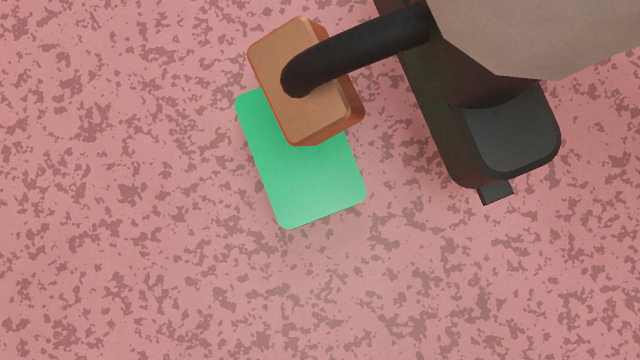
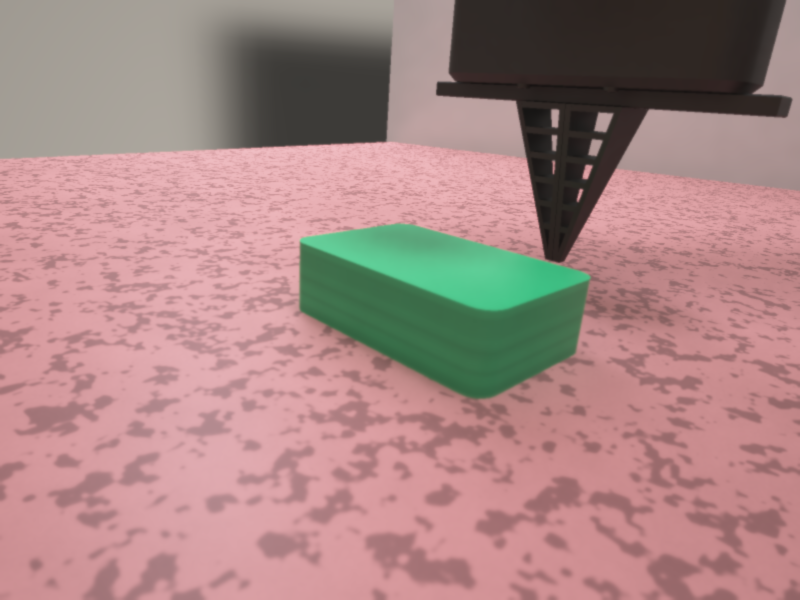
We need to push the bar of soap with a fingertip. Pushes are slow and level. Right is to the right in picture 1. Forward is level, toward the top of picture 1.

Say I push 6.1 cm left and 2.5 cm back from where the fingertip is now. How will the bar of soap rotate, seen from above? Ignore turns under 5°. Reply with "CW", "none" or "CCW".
none
